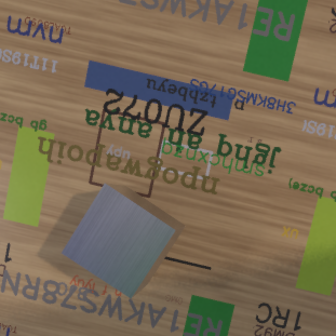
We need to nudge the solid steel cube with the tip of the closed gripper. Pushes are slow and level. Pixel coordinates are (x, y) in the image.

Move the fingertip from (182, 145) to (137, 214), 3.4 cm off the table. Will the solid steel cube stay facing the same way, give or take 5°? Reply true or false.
true
